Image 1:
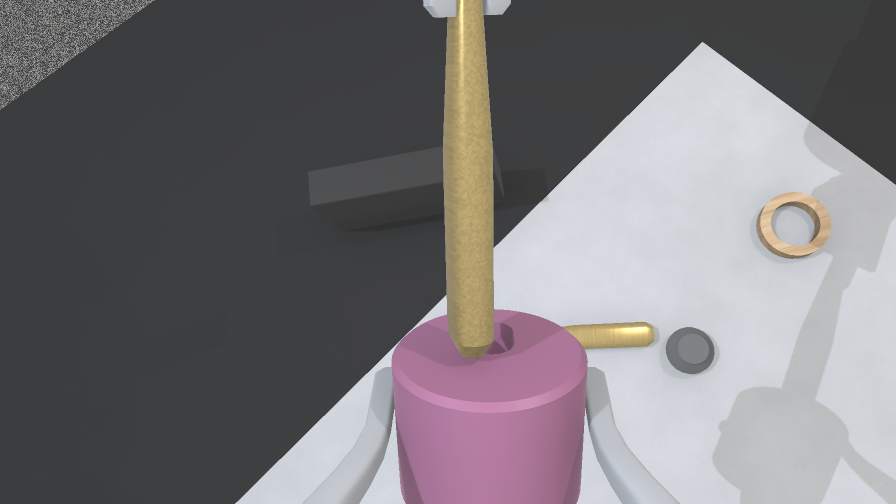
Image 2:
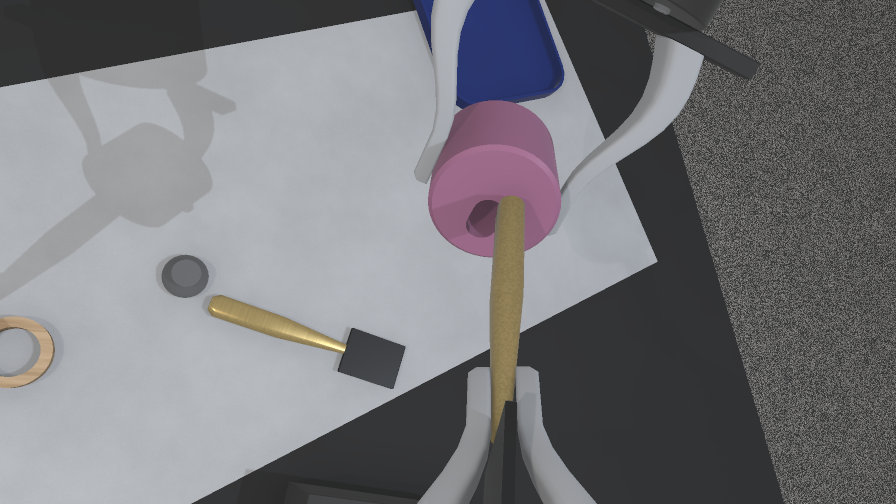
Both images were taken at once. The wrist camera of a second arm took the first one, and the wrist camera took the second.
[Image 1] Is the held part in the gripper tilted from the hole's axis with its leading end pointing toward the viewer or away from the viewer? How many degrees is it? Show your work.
If it were straight, the held part would be seen about 60° from end-on
It's seen about 65° from end-on
Its back end leans 65 - 60 = 5° away from the viewer, so its leading end points toward the viewer
Answer: toward, 5°
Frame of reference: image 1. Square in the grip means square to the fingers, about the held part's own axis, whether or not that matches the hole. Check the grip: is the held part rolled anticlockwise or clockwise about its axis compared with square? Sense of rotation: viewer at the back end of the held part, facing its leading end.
clockwise
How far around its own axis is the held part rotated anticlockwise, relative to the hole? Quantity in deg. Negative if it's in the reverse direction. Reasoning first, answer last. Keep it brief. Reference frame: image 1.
Across its leading end, its midline runs from (459, 351) to (481, 348)
Matched to the hole, that would run from (458, 350) to (482, 350)
So it's rolled about 18° anticlockwise
Answer: +18
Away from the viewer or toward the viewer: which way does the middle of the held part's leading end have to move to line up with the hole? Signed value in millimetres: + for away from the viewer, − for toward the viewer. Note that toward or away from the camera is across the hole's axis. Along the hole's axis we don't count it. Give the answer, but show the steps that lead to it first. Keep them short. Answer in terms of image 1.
Image 1: leading end at (470, 350), hole at (491, 337)
Image 2: leading end at (510, 205), hole at (484, 219)
Let g be the gap along the axis, d the offset away from image 1's camera, and s the offset to the right in image 1
s ≈ -4.9 mm
In image 1 it looks -2.9 mm out along the axis: 0.88 g + 0.48 d + 0.01 s = -2.9
In image 2 it looks -4.7 mm out along the axis: 0.55 g + 0.76 d - 0.34 s = -4.7
Solving: g = 2.2 mm, d = -10.0 mm
Answer: +10.0
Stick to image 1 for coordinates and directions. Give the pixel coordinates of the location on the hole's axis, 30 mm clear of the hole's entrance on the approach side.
(490, 217)
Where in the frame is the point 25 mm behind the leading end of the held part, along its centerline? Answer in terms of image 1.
(468, 242)
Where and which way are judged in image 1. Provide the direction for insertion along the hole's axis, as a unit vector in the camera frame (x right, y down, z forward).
[0.02, 0.93, 0.37]
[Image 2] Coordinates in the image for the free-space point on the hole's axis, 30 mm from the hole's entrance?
(483, 273)
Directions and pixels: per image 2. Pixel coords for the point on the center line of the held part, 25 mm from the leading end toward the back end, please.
(508, 255)
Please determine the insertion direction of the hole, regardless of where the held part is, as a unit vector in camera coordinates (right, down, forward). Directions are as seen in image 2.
[0.05, -0.60, 0.80]
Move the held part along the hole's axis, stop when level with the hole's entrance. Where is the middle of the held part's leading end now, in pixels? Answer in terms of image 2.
(510, 202)
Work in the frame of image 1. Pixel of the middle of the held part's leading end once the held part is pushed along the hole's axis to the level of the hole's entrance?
(470, 358)
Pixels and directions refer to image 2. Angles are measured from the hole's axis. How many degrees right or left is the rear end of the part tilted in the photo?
2° left.
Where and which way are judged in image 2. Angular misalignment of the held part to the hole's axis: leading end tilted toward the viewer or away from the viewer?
toward
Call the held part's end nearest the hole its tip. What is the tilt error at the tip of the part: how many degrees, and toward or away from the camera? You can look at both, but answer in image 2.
4° toward the camera
